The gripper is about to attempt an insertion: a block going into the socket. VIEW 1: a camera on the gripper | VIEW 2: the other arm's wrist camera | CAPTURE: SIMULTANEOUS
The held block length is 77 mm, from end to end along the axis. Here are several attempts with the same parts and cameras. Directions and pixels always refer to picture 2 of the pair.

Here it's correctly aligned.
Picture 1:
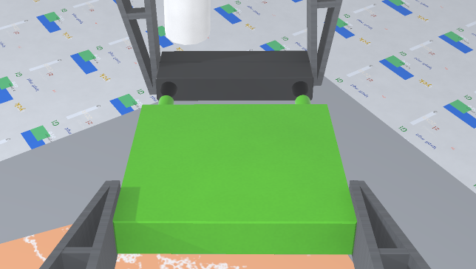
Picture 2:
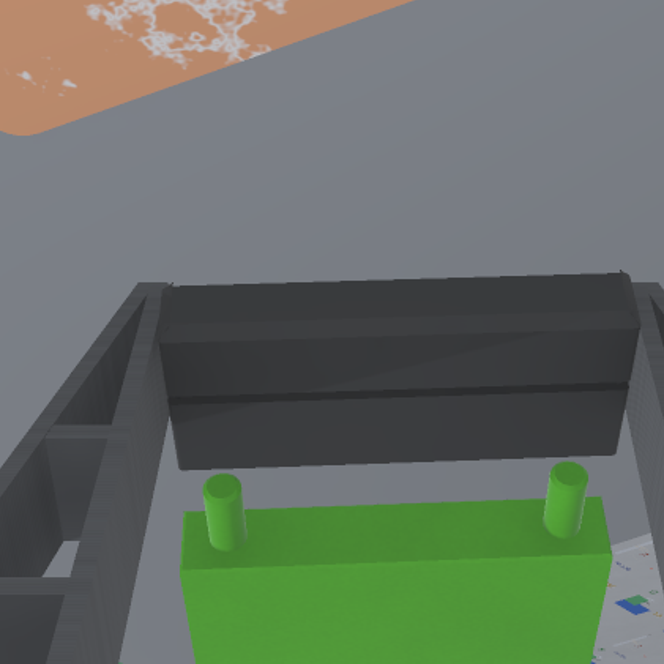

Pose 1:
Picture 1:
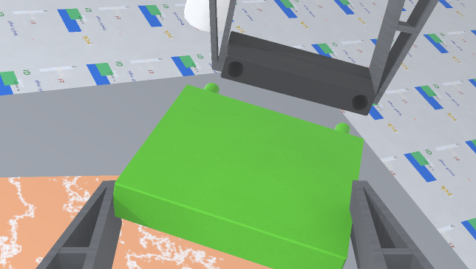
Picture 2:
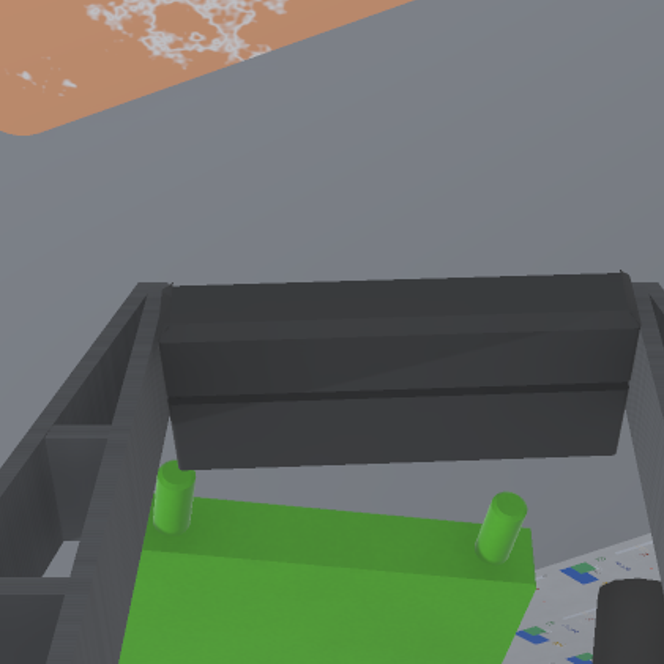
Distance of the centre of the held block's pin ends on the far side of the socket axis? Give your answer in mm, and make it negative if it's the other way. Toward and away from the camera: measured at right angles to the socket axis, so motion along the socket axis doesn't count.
3.2
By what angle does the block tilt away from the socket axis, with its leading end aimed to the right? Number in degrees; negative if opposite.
10
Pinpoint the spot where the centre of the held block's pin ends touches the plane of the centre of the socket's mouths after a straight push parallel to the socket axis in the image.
(344, 418)

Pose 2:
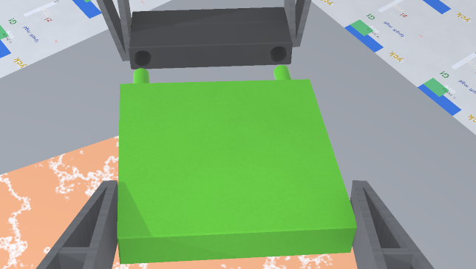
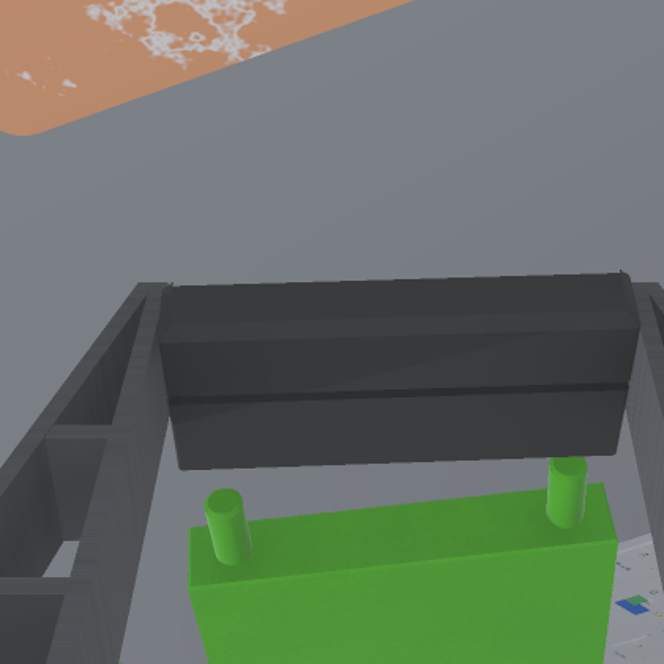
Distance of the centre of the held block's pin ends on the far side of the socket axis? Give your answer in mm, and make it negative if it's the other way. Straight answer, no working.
-0.1
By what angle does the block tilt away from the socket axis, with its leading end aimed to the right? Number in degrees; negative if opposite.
-3
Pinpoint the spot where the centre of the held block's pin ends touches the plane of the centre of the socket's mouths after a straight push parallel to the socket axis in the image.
(397, 437)

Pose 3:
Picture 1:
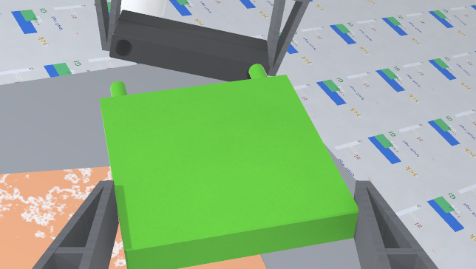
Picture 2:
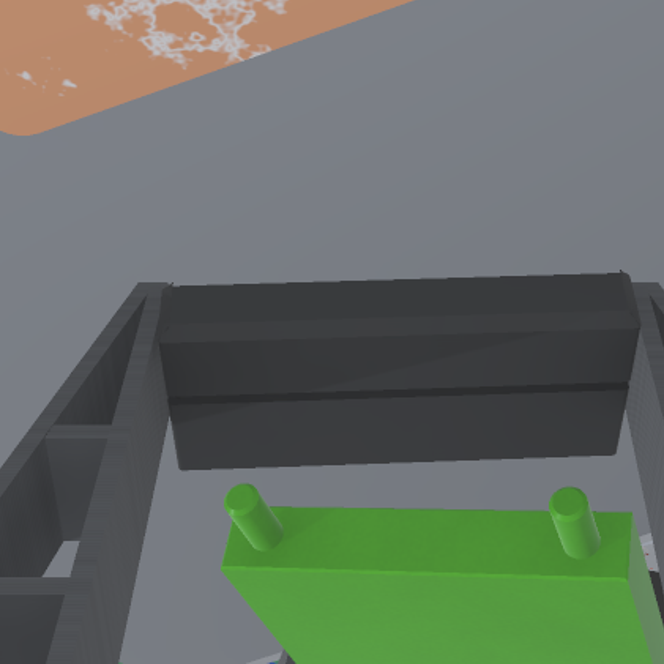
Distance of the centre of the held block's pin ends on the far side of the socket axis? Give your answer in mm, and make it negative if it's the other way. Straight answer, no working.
-0.1
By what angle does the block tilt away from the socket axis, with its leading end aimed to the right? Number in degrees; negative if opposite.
-15
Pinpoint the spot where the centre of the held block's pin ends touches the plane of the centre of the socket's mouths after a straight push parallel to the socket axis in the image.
(398, 437)
